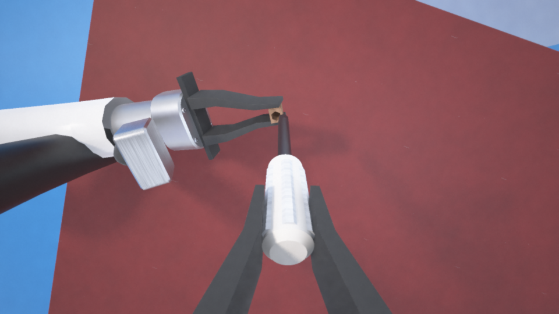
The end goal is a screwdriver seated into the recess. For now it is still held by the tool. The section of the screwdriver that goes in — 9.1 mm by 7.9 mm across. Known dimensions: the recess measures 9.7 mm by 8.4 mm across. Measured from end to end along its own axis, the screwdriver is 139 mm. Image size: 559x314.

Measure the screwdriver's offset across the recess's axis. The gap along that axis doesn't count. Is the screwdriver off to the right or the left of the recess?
It's off to the right.
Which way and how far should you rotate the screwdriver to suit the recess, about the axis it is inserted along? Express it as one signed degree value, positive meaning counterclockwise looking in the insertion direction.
+21°
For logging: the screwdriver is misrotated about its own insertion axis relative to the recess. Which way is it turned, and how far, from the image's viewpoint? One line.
clockwise 21 degrees
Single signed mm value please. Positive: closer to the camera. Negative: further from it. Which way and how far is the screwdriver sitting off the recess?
4.1
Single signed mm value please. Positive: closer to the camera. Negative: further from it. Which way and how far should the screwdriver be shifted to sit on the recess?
-4.1
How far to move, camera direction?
4.1 mm away from the camera.
